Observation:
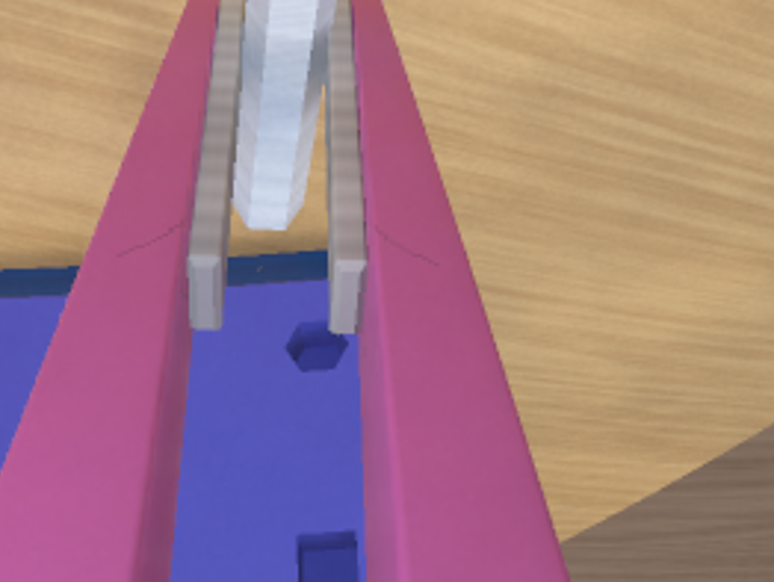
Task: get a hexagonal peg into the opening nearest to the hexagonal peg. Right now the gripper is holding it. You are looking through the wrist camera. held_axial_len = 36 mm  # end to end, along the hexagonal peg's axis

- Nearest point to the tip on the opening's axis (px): (287, 179)
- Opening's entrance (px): (316, 345)
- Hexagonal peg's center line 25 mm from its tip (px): (286, 42)
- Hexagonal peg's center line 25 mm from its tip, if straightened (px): (233, 38)
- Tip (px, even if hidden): (266, 205)
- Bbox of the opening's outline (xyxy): [286, 320, 347, 371]
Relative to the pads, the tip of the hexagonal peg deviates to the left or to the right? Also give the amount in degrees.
Left, 3.2°
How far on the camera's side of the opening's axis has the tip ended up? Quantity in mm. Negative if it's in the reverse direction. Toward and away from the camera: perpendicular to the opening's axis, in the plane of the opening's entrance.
2.6
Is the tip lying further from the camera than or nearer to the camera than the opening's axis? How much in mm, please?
Nearer, 2.6 mm
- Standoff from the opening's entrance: 37.9 mm
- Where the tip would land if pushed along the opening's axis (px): (300, 367)
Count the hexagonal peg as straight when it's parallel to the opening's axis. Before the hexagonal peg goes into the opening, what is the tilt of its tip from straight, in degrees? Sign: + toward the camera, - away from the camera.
-2.6°
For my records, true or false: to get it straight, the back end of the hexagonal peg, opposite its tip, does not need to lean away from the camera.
False
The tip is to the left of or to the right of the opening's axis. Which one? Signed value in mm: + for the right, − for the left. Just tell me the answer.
-2.5
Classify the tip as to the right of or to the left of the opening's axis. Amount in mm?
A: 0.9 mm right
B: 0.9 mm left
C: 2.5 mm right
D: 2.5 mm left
D
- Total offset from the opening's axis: 3.6 mm
